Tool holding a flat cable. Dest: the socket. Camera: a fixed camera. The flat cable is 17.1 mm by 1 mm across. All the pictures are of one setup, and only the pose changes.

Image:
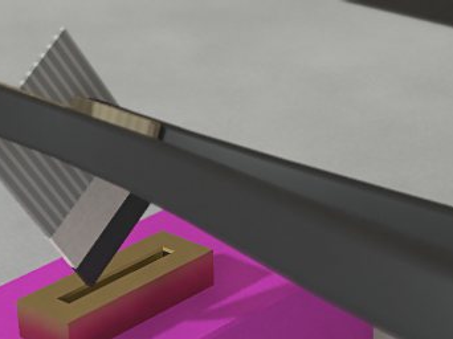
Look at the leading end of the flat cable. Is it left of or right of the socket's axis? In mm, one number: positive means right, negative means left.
1.7

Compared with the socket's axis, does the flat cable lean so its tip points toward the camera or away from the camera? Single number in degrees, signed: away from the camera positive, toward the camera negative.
24

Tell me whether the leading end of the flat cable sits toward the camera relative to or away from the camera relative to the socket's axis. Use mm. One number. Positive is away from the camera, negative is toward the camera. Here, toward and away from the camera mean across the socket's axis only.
-1.9

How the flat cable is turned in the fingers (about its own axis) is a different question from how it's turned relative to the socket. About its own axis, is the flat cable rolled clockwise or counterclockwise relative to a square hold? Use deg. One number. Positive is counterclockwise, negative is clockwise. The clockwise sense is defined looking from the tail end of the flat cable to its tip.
3

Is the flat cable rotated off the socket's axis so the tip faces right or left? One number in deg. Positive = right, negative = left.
24

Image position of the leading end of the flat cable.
(128,230)

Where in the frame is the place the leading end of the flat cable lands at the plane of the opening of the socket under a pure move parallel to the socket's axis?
(132,280)

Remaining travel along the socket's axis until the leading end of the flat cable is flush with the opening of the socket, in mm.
6.8 mm

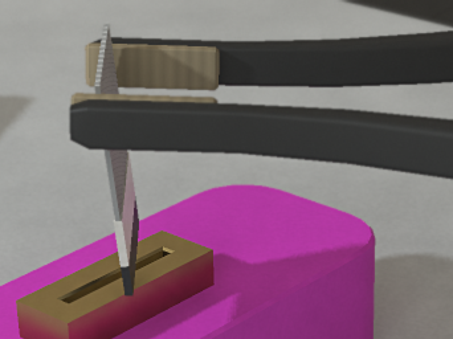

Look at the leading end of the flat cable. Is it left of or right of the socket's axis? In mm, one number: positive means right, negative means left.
2.0

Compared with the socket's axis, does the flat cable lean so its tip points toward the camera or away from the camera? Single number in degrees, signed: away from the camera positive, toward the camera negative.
4

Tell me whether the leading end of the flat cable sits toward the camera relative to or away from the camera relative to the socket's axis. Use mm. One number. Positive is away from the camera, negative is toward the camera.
-2.5

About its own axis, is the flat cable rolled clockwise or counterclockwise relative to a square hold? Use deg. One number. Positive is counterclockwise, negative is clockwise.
0

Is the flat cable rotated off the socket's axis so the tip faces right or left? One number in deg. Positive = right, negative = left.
4

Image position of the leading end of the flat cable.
(132,258)

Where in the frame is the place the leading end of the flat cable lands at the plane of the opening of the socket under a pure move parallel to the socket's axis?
(134,282)

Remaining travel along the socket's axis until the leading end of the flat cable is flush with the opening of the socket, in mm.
3.3 mm

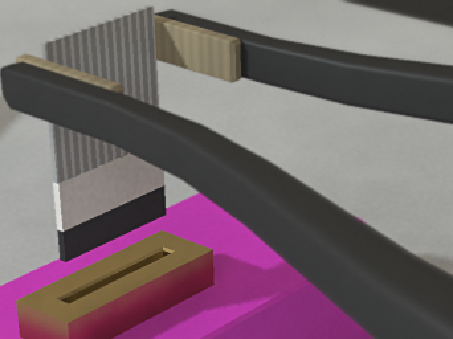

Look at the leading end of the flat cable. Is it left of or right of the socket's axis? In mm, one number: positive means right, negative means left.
0.0

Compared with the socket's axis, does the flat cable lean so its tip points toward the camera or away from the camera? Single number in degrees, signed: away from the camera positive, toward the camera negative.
0

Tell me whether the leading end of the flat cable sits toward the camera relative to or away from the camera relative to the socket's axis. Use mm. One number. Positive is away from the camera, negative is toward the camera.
0.0

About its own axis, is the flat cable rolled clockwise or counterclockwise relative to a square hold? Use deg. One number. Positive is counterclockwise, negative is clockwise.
0

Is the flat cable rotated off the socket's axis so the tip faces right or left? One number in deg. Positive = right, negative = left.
0

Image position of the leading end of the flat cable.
(114,236)

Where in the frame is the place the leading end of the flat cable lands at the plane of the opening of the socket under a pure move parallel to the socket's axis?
(117,274)

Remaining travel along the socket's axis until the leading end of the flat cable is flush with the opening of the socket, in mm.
5.1 mm

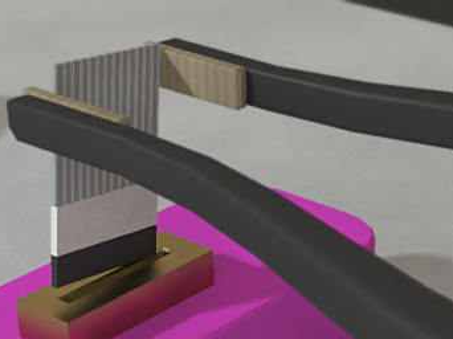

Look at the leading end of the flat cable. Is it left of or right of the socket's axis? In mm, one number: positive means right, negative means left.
-1.4

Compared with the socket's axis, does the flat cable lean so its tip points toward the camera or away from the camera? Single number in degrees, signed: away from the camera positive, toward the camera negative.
-6

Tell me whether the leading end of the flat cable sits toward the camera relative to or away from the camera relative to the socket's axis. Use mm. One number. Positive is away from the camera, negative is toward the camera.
-1.0

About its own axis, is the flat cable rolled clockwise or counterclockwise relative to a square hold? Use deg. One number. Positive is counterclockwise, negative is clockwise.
0

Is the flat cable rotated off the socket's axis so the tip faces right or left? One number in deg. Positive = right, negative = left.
-5

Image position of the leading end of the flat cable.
(105,269)

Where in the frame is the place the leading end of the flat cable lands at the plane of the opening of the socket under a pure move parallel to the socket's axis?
(105,278)

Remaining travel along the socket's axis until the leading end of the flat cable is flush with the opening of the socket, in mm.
1.2 mm

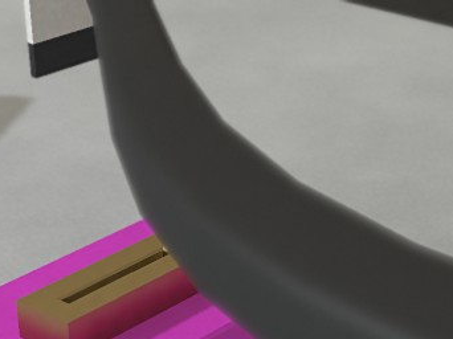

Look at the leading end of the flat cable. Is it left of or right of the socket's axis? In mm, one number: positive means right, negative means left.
-1.0

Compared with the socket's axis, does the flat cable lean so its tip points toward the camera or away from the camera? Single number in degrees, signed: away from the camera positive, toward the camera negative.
0

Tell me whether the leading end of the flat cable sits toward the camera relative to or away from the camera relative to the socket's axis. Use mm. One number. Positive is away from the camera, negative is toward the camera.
1.6

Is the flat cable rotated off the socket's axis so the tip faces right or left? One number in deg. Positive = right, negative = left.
0

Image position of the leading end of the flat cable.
(92,58)

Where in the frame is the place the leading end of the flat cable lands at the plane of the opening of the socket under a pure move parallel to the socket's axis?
(108,269)

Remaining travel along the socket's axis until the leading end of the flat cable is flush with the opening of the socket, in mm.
27.1 mm

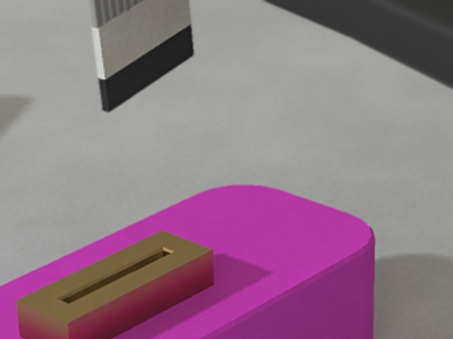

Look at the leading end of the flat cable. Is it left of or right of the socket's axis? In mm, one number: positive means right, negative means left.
5.3

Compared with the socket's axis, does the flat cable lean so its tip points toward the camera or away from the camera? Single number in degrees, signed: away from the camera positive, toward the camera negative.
4

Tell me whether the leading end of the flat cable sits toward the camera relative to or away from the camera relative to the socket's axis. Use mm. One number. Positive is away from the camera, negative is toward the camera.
0.4

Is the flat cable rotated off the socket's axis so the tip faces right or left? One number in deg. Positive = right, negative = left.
3

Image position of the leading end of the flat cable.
(149,82)

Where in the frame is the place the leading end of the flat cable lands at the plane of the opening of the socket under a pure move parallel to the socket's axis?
(160,270)

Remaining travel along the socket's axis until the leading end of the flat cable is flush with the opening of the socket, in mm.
24.4 mm

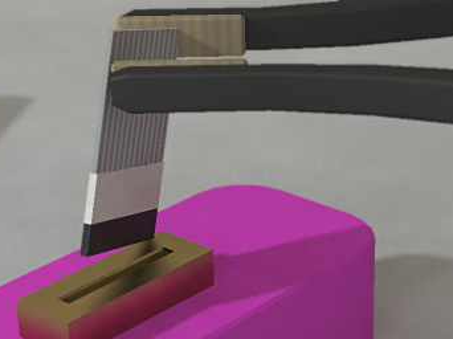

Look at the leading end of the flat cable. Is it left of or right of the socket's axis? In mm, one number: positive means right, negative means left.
0.4

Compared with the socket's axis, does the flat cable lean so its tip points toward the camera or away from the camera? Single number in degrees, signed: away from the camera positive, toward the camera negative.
-13

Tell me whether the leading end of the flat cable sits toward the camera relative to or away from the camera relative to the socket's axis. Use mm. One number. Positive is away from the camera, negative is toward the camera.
2.4

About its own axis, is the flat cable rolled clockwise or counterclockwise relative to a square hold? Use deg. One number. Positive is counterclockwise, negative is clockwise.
-28

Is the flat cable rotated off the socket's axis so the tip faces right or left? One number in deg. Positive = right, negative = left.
-11

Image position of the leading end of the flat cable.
(118,246)

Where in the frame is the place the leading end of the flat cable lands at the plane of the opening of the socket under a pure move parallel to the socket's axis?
(119,265)

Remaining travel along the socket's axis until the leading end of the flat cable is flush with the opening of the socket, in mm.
2.6 mm
